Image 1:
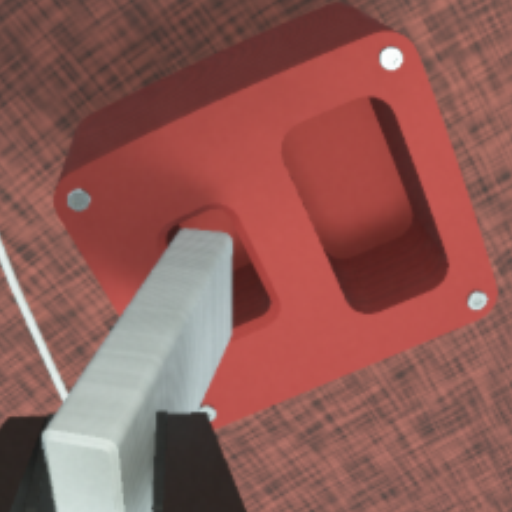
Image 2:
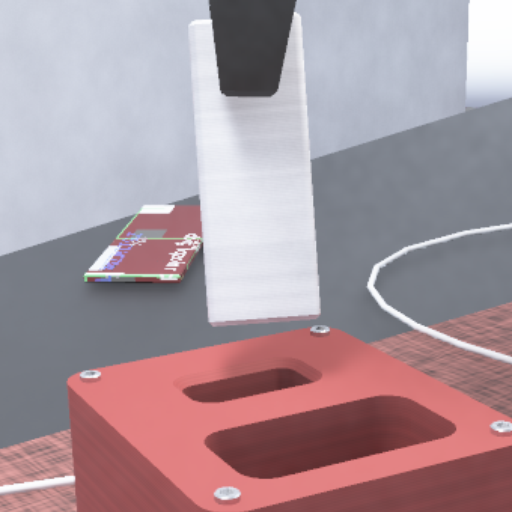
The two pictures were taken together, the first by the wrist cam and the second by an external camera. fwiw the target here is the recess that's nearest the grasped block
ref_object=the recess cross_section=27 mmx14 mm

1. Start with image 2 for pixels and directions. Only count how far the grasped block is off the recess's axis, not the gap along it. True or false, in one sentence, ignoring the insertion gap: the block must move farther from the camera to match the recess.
False, it must not move farther from the camera.

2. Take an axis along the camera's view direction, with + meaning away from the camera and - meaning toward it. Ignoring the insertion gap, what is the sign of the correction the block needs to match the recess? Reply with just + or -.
-

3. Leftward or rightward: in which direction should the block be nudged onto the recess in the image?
Leftward

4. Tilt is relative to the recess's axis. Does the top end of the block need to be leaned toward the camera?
Yes

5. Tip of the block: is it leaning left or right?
Right.

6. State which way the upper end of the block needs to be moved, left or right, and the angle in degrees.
Right, 2.8 degrees
